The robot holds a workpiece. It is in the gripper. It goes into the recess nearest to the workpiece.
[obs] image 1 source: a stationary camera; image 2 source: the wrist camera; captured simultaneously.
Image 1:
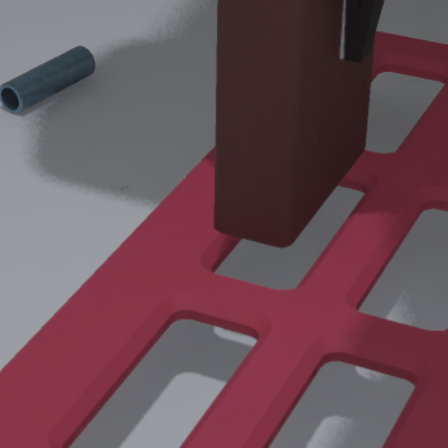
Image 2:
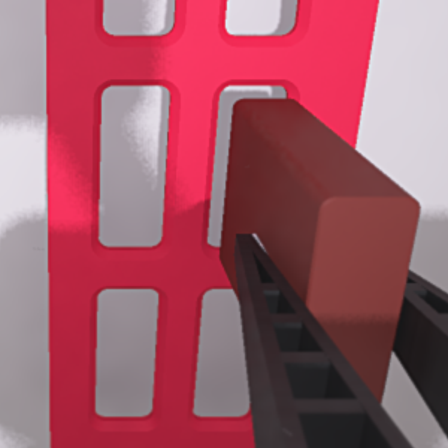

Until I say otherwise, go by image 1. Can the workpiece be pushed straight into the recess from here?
Yes. It's lined up and straight, so push it straight in.
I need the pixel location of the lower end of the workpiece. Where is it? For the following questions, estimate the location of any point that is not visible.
(292, 186)
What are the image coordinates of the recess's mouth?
(293, 217)
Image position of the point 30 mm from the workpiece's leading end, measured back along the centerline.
(301, 33)
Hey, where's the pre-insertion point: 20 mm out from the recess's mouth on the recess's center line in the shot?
(298, 120)
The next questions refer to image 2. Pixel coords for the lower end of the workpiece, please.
(257, 184)
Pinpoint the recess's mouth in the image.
(248, 174)
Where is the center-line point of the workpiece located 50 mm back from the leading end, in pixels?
(337, 299)
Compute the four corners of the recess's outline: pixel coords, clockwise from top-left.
(222, 87), (292, 87), (272, 253), (208, 253)
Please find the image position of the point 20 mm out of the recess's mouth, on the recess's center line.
(272, 208)
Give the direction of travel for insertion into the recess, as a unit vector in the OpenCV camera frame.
[0.00, -0.36, 0.93]
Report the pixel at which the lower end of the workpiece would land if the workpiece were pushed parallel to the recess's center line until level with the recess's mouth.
(250, 174)
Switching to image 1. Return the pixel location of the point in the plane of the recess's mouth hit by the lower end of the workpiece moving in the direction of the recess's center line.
(291, 217)
